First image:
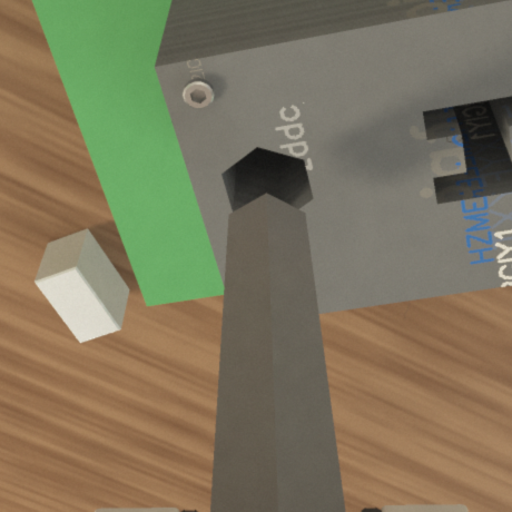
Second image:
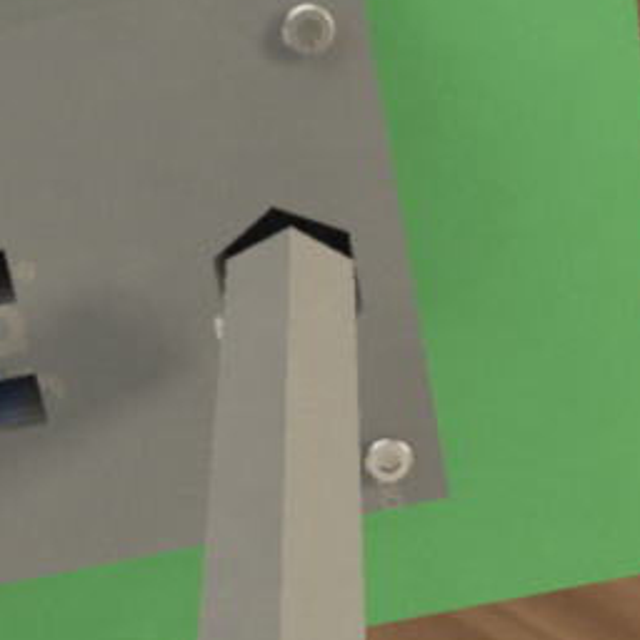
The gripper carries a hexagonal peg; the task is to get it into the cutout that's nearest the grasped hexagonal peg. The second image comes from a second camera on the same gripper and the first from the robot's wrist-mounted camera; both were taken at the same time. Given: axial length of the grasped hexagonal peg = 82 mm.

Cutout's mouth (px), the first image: (267, 186)
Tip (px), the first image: (267, 233)
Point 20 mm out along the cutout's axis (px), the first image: (265, 269)
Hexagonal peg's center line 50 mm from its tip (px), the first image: (275, 449)
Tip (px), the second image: (290, 293)
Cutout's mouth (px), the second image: (288, 285)
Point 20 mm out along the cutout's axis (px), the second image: (294, 339)
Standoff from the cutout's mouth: 10.0 mm
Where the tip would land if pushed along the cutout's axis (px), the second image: (287, 268)
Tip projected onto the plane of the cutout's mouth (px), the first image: (268, 194)
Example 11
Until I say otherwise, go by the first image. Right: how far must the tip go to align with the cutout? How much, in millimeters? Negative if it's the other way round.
-0.2
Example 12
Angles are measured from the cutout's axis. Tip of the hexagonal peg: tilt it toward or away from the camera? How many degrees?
Toward, 14°
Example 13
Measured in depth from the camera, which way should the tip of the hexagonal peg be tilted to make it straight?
Toward the camera
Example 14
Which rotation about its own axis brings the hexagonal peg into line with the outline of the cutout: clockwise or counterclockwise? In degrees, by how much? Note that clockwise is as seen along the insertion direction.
Counterclockwise, 11°
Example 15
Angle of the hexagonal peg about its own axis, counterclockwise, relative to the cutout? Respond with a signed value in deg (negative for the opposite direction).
-11
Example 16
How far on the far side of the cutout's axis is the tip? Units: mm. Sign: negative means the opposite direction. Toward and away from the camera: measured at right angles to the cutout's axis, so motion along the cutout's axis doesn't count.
1.7
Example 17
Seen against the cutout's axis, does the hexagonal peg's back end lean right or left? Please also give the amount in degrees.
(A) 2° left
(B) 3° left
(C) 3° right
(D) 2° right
D
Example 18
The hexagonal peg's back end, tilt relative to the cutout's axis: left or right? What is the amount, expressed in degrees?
Right, 2°
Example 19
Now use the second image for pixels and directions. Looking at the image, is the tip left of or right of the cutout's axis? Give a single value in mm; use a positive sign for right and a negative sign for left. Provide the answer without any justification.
-0.1
